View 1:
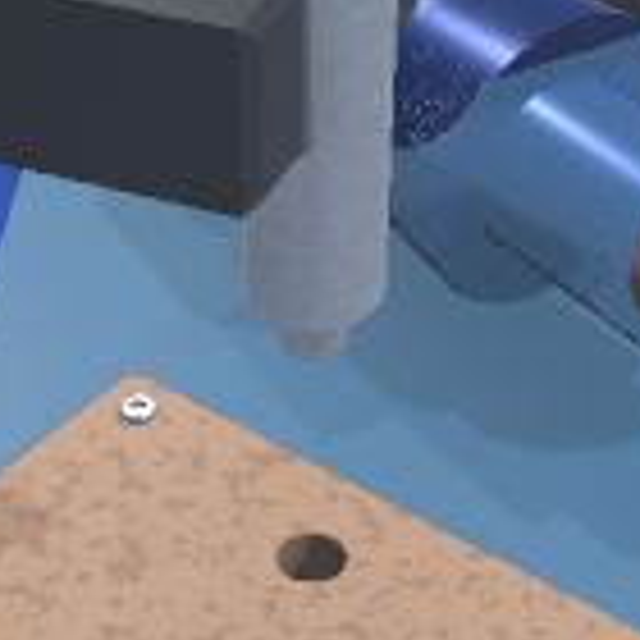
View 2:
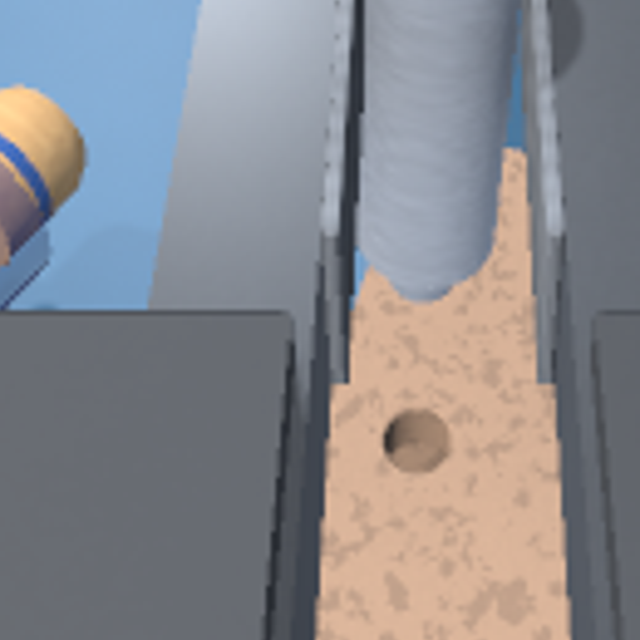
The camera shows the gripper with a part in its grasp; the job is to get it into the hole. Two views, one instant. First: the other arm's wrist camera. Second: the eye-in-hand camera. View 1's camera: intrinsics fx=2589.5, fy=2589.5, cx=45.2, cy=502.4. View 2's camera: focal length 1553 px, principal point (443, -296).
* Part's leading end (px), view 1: (312, 340)
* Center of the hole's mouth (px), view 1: (311, 556)
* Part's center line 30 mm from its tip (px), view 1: (317, 90)
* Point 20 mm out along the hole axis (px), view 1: (312, 413)
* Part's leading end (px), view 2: (422, 275)
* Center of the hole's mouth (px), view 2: (417, 439)
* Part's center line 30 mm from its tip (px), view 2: (438, 63)
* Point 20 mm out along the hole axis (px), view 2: (421, 331)
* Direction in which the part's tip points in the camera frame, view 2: [-0.06, 0.84, 0.53]
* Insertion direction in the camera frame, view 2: [-0.03, 0.83, 0.55]
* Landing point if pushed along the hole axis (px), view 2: (417, 439)
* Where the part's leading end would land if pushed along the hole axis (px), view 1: (312, 556)

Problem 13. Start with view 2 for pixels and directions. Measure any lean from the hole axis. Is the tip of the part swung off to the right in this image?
No.

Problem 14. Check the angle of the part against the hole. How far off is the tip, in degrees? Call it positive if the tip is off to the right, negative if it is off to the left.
-2°

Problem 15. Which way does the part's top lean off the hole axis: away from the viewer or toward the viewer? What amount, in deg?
Away, 1°
